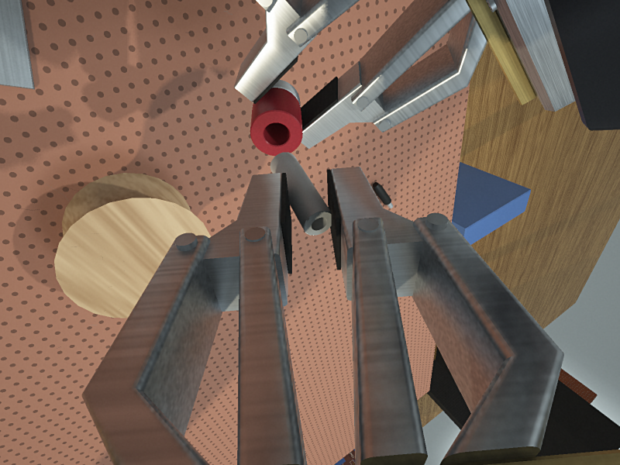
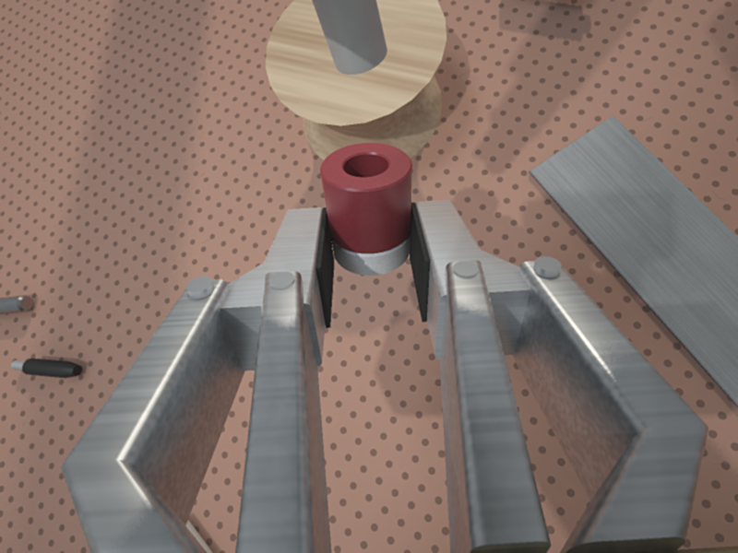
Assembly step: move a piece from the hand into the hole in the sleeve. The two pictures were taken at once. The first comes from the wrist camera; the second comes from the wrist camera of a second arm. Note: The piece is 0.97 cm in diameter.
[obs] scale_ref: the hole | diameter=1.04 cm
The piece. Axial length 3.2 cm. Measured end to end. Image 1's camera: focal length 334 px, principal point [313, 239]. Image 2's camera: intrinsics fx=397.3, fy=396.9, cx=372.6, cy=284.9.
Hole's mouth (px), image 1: [276, 134]
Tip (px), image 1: [283, 164]
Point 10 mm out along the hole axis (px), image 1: [276, 149]
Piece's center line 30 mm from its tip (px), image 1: [317, 220]
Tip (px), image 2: [360, 56]
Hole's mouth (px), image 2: [365, 164]
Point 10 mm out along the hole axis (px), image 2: [362, 121]
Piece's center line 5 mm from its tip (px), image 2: [352, 28]
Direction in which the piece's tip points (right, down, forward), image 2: [0.25, 0.45, 0.86]
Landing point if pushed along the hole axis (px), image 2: [368, 174]
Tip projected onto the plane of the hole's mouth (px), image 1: [282, 127]
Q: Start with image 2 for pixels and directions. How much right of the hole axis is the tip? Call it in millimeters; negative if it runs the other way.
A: 0.5
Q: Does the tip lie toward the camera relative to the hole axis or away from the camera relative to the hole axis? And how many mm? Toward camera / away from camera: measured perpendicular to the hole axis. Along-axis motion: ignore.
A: Toward, 4.3 mm
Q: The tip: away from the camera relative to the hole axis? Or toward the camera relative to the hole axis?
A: Toward
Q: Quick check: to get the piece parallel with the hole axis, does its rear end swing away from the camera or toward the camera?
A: Away
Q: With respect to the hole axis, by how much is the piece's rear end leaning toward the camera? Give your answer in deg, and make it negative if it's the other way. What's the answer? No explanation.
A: 15
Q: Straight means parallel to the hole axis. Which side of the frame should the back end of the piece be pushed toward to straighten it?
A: Right
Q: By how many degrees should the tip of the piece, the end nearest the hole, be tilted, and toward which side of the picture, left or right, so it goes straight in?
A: 12° to the left
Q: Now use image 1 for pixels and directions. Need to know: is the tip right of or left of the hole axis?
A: Right
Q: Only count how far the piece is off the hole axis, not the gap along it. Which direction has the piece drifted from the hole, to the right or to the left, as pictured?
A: It has drifted to the right.
